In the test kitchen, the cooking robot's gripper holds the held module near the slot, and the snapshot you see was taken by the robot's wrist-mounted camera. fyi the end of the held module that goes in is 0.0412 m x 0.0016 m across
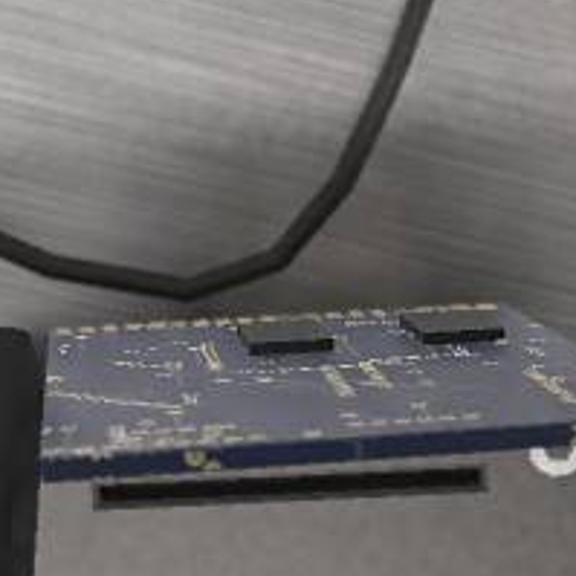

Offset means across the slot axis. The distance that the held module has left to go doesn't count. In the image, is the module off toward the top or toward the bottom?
Top
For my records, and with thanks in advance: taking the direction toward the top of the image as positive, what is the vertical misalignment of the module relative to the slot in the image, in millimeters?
+22.3 mm
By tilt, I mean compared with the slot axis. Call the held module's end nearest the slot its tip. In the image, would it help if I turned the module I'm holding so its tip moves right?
Yes
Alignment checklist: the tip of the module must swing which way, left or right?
right
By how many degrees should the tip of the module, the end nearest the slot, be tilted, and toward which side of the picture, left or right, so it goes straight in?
7° to the right
